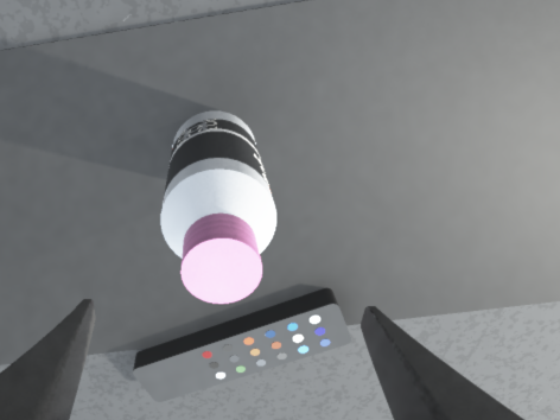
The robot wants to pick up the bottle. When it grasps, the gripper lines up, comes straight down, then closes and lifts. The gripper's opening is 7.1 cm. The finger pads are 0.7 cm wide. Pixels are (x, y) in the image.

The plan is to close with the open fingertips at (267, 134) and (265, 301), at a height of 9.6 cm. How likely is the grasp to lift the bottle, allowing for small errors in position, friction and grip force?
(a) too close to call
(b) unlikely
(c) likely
b
